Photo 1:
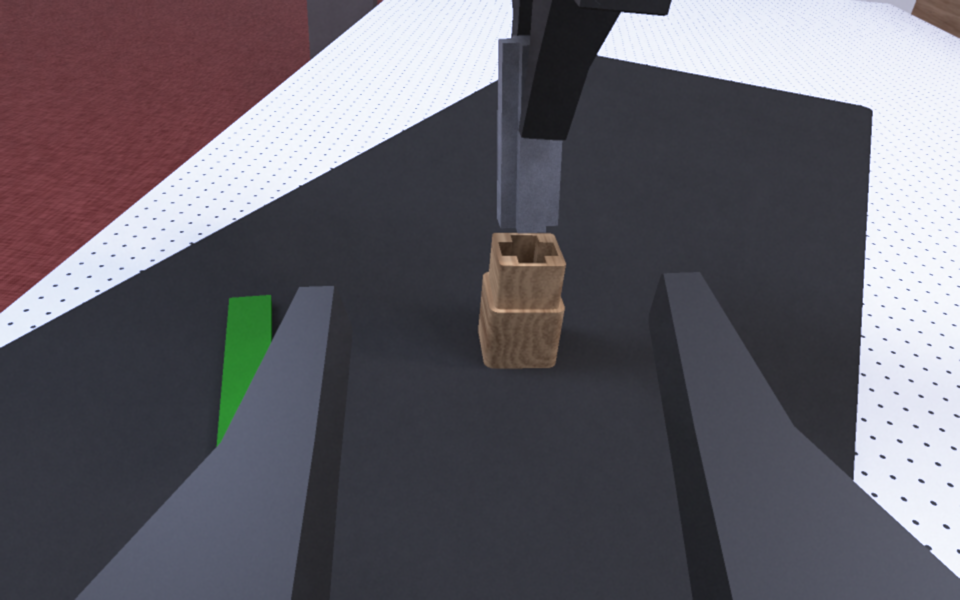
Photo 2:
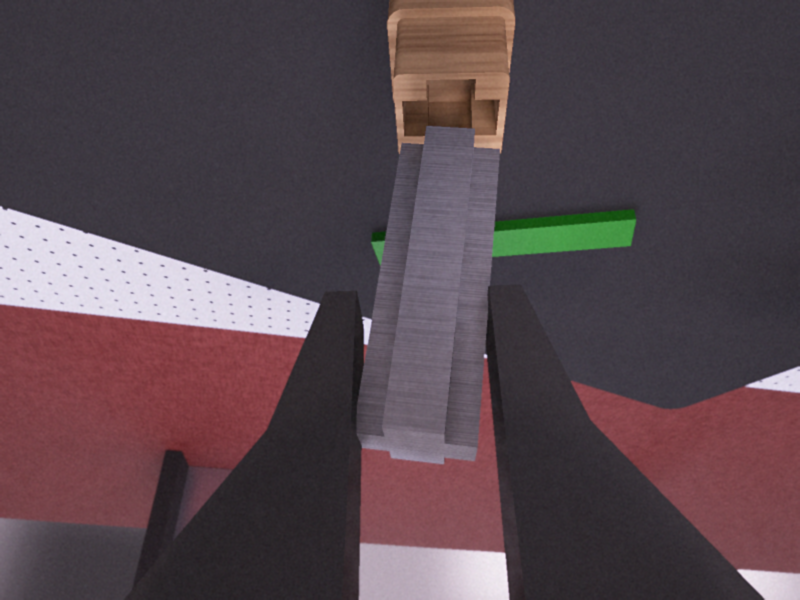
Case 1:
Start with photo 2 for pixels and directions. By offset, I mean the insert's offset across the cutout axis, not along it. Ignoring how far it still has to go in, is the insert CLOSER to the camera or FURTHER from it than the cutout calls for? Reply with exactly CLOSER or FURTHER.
FURTHER
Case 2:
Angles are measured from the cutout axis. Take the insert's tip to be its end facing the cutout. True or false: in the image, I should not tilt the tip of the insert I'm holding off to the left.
False
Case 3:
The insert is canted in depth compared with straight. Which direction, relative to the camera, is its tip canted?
Toward the camera
